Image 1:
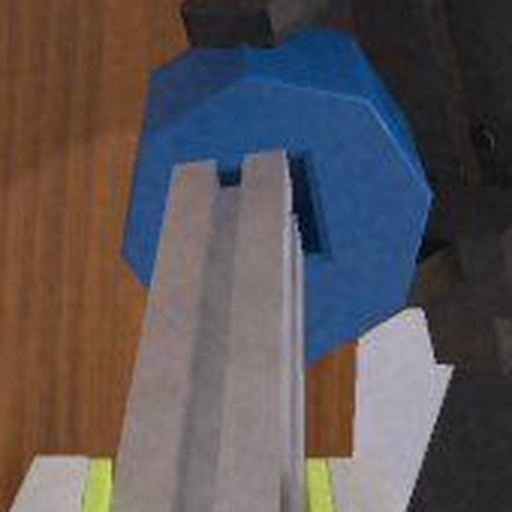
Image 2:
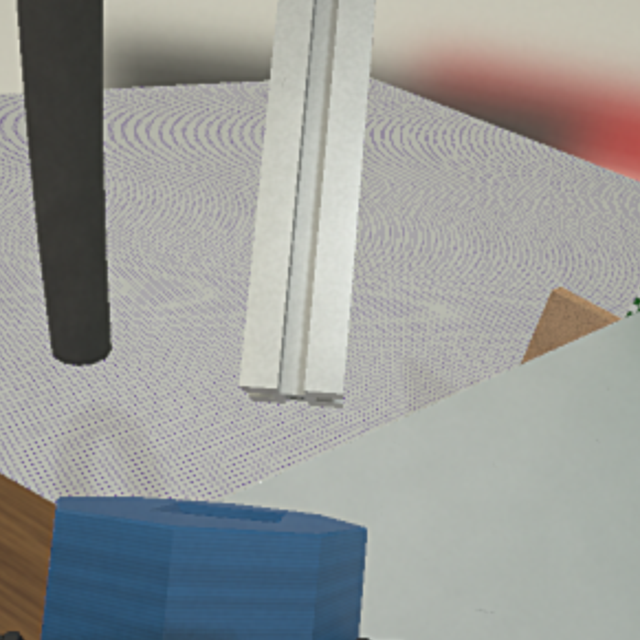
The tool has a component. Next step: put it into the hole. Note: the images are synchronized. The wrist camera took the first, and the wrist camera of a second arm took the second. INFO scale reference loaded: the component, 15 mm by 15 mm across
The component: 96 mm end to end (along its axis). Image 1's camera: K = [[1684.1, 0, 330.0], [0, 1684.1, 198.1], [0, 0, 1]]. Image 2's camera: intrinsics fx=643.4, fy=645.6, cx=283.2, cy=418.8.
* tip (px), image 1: [238, 208]
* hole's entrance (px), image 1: [262, 218]
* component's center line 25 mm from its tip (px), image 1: [232, 285]
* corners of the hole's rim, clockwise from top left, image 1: [200, 179], [304, 160], [322, 255], [221, 275]
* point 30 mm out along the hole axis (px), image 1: [267, 302]
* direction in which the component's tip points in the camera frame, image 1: [-0.02, -0.36, 0.93]
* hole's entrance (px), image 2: [223, 512]
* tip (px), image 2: [294, 397]
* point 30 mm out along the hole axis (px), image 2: [242, 316]
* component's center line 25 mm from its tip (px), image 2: [308, 242]
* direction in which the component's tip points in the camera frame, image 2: [-0.09, 0.99, -0.11]
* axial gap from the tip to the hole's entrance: 18.3 mm
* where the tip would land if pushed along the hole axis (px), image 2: [283, 516]
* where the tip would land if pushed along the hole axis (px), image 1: [237, 163]
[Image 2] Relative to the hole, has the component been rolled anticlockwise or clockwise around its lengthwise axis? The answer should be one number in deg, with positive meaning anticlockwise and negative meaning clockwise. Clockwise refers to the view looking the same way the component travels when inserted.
-2
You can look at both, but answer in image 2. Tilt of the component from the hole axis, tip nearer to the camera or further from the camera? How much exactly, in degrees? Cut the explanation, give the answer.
2° nearer
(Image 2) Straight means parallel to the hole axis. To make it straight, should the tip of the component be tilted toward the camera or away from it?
The tip should be tilted 2° away from the camera.
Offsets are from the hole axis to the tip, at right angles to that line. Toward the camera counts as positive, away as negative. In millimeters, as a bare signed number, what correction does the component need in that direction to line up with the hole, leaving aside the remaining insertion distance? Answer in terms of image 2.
1.0
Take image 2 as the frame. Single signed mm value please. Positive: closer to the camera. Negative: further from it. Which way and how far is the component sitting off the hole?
-1.0
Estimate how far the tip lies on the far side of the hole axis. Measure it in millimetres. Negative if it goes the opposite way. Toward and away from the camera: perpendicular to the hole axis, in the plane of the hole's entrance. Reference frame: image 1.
-8.7
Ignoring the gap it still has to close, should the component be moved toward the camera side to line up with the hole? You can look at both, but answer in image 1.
No
